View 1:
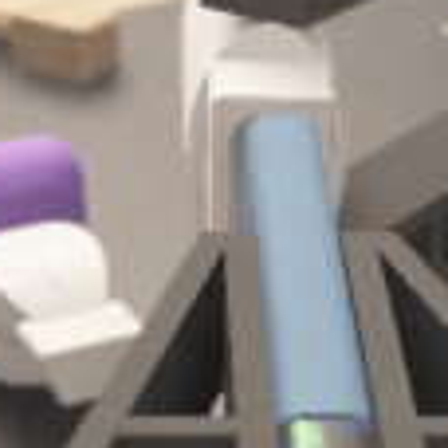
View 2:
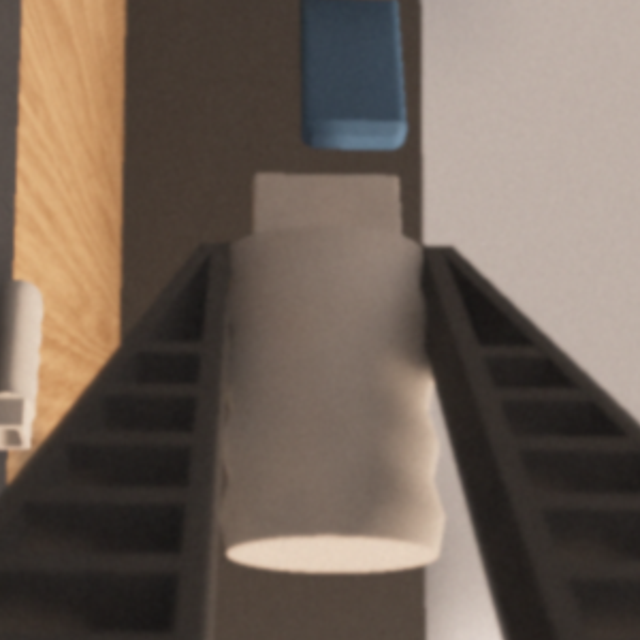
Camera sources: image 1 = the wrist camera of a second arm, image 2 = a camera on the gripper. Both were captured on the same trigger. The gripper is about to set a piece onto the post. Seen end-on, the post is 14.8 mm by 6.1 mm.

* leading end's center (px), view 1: (269, 200)
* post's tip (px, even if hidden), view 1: (279, 192)
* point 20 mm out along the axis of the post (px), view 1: (268, 111)
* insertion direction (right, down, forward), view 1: [0.00, 0.41, -0.91]
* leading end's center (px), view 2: (323, 196)
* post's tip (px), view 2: (353, 142)
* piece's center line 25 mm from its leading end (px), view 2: (327, 358)
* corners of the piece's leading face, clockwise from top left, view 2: (253, 172), (398, 174), (389, 218), (252, 216)
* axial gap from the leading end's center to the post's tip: 9.2 mm
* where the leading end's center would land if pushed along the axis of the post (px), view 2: (322, 143)
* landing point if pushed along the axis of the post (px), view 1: (274, 241)
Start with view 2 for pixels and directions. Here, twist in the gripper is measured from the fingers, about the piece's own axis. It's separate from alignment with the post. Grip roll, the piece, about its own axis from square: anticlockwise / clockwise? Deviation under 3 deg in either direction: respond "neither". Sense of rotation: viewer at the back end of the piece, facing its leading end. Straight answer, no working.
neither
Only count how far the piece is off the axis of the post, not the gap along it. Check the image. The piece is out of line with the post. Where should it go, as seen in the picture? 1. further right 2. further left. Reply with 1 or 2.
1
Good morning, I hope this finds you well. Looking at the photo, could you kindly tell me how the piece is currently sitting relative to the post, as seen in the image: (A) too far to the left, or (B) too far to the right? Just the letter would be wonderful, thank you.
A
